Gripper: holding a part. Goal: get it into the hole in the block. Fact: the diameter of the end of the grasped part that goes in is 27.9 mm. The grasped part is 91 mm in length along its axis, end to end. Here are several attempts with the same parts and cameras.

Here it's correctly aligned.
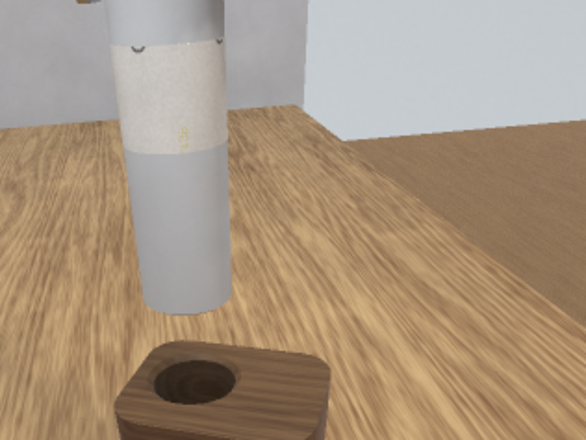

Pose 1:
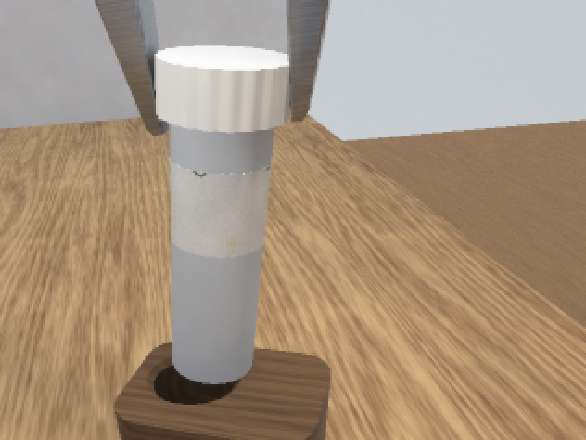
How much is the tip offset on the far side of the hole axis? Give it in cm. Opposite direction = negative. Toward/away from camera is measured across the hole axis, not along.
0.5

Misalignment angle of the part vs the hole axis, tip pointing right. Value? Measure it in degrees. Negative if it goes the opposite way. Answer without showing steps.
-5

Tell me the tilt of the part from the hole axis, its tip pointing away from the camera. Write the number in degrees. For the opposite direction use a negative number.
2

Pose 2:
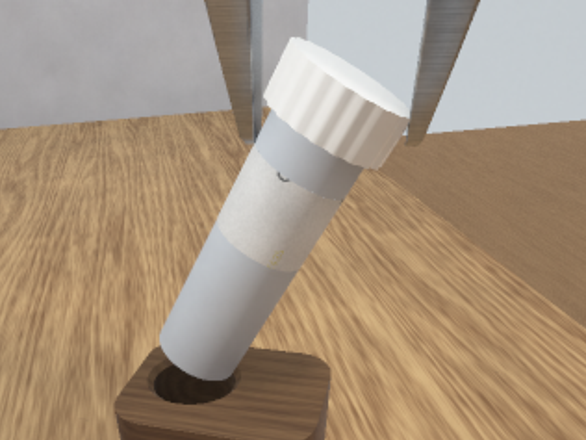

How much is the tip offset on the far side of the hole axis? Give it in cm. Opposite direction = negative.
0.1

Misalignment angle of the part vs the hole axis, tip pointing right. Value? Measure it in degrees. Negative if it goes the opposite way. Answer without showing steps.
-28

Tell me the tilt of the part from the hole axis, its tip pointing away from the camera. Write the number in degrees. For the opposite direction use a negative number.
8

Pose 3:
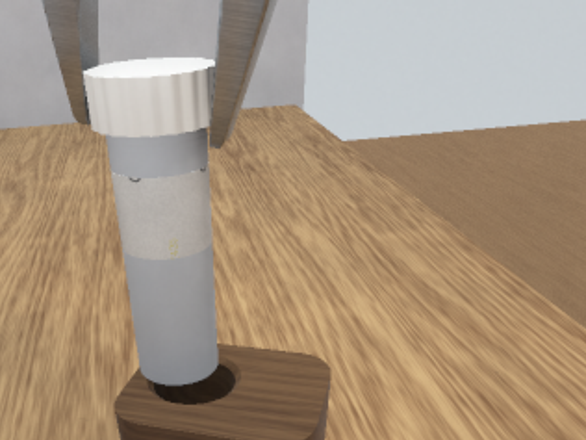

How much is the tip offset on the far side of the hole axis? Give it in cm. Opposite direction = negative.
0.8

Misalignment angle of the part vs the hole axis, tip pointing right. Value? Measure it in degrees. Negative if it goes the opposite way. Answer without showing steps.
0

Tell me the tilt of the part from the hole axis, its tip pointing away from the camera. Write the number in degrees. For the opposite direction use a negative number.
0

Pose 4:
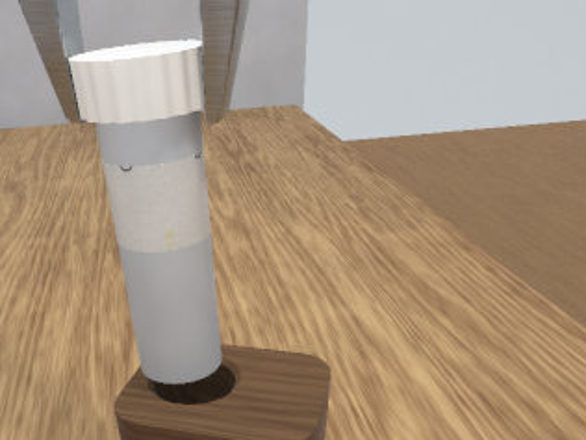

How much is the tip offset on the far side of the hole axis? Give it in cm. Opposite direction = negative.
0.2

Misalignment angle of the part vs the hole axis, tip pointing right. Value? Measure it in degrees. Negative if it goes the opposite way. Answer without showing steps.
2

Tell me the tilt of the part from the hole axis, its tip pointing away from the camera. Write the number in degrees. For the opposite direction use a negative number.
-1

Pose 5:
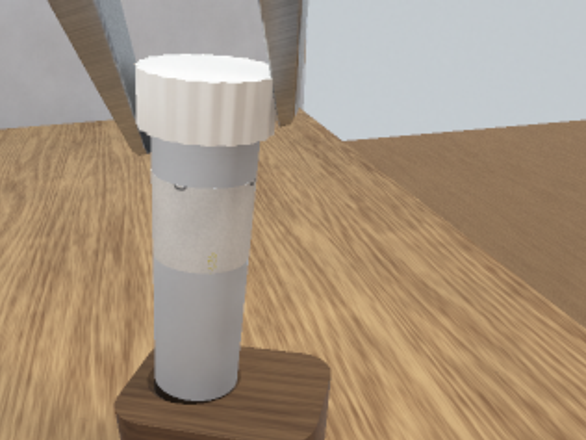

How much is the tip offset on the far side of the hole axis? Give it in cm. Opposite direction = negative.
-0.3

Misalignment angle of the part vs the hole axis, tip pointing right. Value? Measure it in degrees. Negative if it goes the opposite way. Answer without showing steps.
-5

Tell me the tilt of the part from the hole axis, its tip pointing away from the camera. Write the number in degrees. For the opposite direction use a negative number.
3

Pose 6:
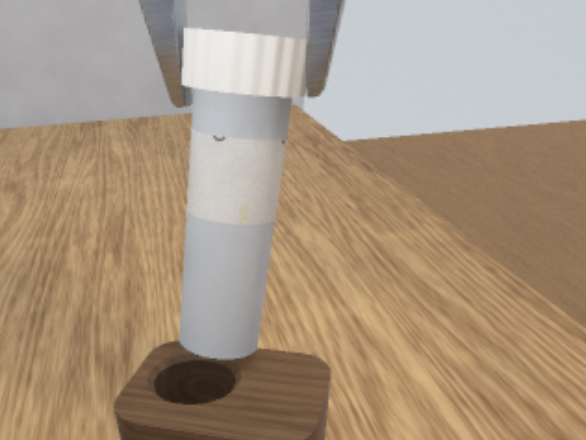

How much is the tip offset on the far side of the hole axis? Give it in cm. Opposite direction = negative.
1.1

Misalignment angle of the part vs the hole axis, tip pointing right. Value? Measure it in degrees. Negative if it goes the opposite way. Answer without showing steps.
-8

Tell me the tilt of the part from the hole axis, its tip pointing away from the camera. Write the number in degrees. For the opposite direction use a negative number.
-5

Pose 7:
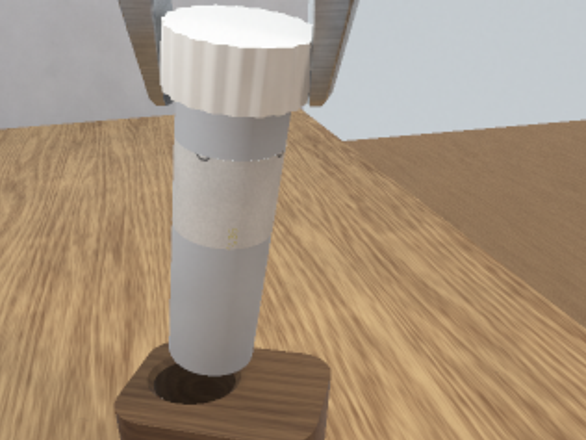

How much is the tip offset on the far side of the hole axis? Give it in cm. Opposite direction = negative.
-0.1

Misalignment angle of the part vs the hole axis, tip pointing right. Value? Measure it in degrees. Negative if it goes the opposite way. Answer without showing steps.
-7

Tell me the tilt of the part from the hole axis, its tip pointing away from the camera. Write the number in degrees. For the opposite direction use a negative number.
9
